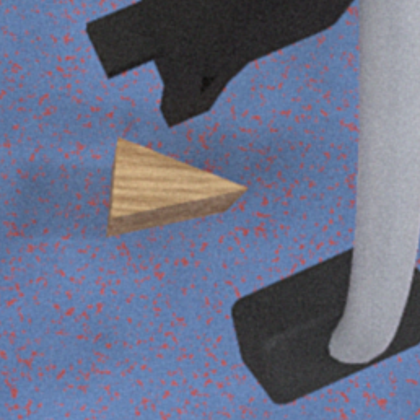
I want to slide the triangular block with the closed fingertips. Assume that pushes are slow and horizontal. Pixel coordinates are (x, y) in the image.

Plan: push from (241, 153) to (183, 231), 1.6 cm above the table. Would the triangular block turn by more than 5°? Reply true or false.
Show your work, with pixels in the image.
In the image, it goes mostly down.
The center of mass is at (152, 194).
The push's line passes right of the center of mass.
Pushing down, right of the center of mass, turns it clockwise.
Answer: true
